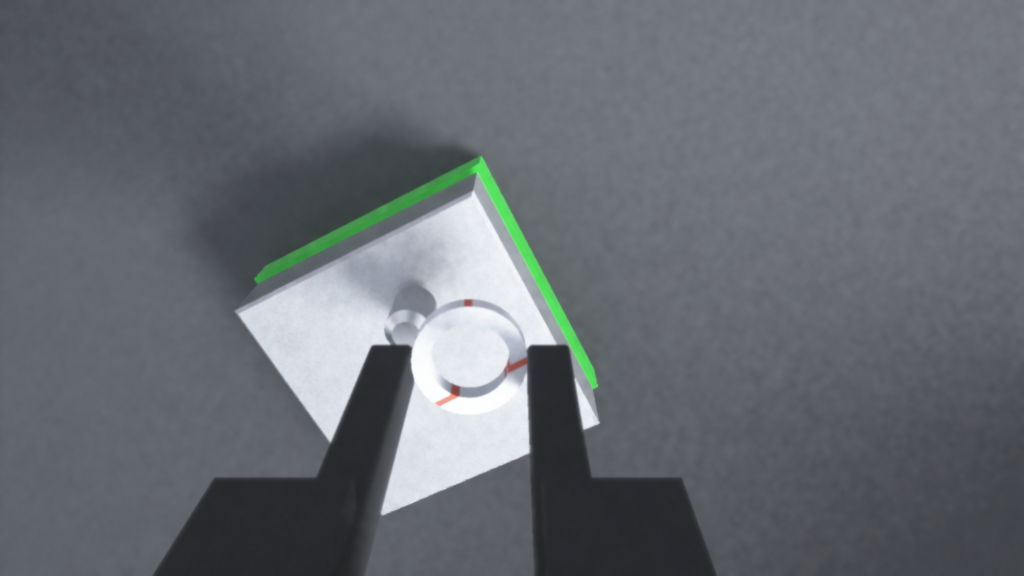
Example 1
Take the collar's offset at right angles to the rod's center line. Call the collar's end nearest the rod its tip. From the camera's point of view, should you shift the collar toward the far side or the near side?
The far side
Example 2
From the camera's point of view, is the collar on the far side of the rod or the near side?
The near side
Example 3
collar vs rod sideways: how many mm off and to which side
14 mm, right
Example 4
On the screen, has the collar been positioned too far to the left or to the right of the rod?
It has been positioned too far to the right.
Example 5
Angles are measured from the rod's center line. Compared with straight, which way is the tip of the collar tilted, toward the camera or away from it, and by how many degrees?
Away from the camera, 6°
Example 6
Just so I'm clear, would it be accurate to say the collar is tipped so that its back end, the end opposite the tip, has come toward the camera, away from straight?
Yes
